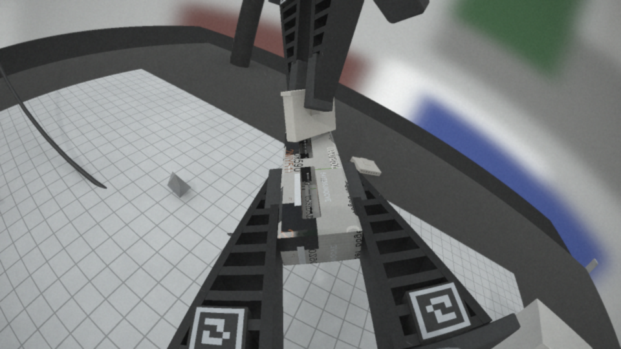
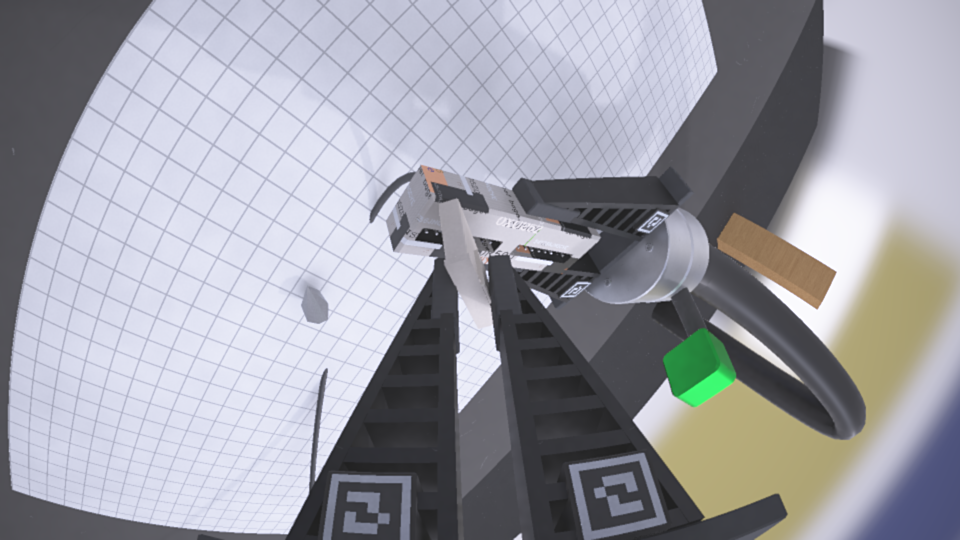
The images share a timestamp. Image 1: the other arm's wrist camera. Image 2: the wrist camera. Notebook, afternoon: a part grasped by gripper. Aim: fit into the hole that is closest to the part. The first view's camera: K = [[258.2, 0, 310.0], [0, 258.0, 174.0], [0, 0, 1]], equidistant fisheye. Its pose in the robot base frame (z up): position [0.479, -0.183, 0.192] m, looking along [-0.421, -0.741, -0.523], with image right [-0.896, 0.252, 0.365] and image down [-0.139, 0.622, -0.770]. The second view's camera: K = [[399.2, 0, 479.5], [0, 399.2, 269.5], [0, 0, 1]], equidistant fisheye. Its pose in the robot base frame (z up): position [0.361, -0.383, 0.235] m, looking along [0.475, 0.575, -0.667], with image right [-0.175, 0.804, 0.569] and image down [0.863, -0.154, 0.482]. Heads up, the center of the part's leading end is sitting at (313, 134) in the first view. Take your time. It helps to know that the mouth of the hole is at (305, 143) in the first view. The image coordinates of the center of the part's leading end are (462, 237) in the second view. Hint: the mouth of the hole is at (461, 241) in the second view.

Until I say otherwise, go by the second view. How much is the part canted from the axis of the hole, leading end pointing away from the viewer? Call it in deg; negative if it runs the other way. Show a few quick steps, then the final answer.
Leading end at (462, 237)
20 mm back along its center line: (471, 282)
If it were straight, that would be at (481, 283)
The difference has a component of 4.2 px toward the viewer
At about 1.49 px/mm, that's 4.2 / 1.49 = 2.8 mm
Its back end leans asin(2.8 / 20) = 8° that way, so its leading end points away from the viewer
Answer: 8

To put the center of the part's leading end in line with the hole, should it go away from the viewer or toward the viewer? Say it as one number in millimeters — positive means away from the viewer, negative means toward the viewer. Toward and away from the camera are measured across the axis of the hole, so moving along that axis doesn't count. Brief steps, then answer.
The second view: leading end at (462, 237), hole at (461, 241)
The first view: leading end at (313, 134), hole at (305, 143)
Let g be the gap along the axis, d the offset away from the second view's camera, and s the offset to the right in the second view
s ≈ 1.0 mm
In the second view it looks -1.1 mm out along the axis: 0.82 g + 0.57 d = -1.1
In the first view it looks 4.4 mm out along the axis: 0.91 g - 0.3 d - 0.29 s = 4.4
Solving: g = 3.1 mm, d = -6.3 mm
Answer: 6.3

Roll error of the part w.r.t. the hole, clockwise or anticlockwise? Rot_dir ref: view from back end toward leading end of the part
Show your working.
Across its leading end, its midline runs from (453, 239) to (472, 234)
Matched to the hole, that would run from (458, 243) to (468, 231)
So it's rolled about 42° clockwise
Answer: Clockwise

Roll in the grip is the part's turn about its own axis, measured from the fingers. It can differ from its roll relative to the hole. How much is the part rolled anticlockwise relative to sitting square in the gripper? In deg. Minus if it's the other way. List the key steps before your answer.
Across its leading end, its midline runs from (453, 239) to (472, 234)
Square in the fingers, that would run from (453, 238) to (472, 236)
So it's rolled about 14° anticlockwise
Answer: 14
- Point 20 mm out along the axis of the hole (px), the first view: (302, 109)
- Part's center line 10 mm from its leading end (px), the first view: (312, 117)
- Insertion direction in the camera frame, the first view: [0.07, 0.85, 0.53]
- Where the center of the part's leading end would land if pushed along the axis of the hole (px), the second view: (460, 230)
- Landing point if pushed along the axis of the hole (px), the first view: (313, 139)

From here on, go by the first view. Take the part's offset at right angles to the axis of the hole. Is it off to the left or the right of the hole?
right

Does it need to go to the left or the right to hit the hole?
left
